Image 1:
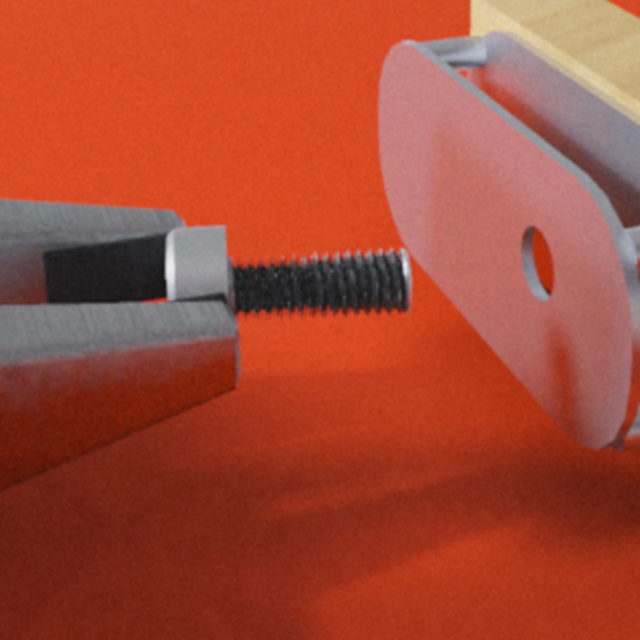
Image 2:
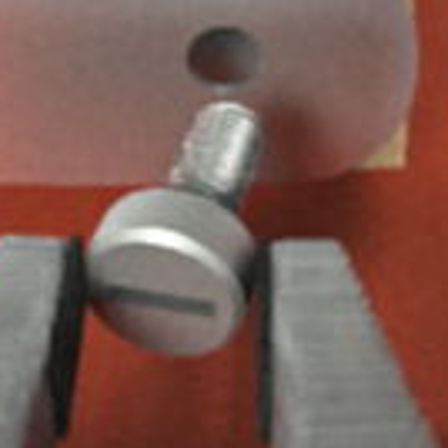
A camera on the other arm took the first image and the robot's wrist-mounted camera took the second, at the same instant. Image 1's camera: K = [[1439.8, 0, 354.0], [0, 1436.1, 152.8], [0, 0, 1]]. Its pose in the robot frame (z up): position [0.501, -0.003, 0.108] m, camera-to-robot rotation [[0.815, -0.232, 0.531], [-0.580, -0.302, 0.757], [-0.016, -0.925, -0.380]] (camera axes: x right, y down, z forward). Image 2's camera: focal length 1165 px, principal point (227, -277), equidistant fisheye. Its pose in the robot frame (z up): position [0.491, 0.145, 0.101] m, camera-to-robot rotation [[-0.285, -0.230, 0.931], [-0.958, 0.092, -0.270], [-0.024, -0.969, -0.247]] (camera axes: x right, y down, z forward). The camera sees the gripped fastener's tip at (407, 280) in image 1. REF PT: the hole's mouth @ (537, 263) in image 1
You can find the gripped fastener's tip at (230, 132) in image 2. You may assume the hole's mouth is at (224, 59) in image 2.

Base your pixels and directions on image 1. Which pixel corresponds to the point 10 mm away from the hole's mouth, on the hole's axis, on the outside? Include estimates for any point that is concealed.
(461, 276)
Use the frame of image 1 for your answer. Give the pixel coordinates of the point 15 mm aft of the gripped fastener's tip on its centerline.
(279, 287)
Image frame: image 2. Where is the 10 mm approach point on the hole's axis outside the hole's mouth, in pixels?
(224, 104)
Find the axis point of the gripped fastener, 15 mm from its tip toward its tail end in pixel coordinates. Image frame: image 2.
(194, 216)
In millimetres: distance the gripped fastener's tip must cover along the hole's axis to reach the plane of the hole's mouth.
17 mm
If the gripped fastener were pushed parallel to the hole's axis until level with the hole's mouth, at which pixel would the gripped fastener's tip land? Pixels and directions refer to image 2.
(229, 52)
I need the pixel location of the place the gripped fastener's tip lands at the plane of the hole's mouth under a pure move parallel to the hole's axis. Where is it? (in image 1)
(539, 257)
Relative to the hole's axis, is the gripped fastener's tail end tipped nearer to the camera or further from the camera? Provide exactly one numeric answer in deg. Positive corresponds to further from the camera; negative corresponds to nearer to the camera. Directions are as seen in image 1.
11
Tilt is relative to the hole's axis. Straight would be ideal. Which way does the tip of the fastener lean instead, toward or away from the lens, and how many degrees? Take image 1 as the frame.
Toward the lens, 11°
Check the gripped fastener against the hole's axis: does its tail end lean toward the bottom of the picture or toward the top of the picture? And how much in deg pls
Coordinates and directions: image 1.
7° up
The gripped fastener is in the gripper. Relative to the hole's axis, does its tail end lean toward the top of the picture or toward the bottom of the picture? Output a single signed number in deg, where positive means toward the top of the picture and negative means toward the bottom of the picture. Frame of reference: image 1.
7
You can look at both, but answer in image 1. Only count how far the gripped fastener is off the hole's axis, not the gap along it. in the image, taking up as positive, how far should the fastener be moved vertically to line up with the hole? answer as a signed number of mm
-1 mm
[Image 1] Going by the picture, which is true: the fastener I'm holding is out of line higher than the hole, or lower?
higher
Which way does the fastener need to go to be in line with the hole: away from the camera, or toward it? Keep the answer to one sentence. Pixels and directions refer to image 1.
It needs to go away from the camera.
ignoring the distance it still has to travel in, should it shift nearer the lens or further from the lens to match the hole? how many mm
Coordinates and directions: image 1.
further from the lens, 1 mm
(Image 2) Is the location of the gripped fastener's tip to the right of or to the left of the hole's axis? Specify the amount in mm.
1 mm right
